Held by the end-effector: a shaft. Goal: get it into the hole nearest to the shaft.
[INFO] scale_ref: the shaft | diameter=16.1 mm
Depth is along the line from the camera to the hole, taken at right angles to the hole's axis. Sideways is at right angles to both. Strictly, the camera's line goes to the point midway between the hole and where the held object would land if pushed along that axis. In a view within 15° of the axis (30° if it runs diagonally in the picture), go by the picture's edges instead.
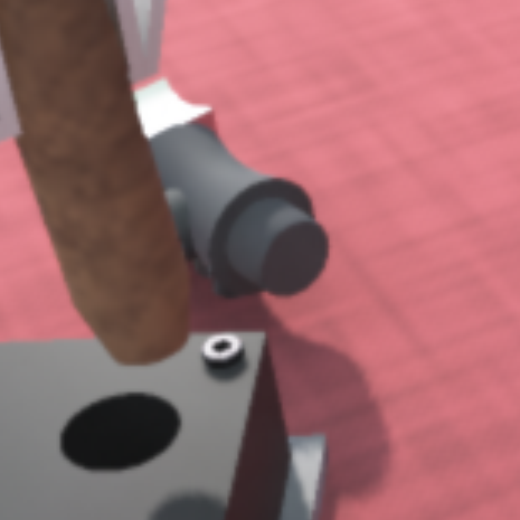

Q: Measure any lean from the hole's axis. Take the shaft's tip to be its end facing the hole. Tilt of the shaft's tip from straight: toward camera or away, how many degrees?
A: Toward, 6.9°
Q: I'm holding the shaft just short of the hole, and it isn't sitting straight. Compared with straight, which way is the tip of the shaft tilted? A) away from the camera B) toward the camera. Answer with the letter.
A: B
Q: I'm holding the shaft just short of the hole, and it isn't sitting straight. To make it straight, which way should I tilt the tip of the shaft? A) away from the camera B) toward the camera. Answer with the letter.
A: A
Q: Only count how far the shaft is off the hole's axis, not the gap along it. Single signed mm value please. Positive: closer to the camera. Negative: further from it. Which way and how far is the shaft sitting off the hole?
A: -2
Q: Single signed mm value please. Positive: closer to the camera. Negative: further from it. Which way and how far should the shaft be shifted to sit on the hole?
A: 2
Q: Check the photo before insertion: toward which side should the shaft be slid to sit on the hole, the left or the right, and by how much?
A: The left, 7 mm
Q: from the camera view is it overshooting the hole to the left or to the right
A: to the right
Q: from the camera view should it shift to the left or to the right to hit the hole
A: to the left
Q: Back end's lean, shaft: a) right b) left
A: b
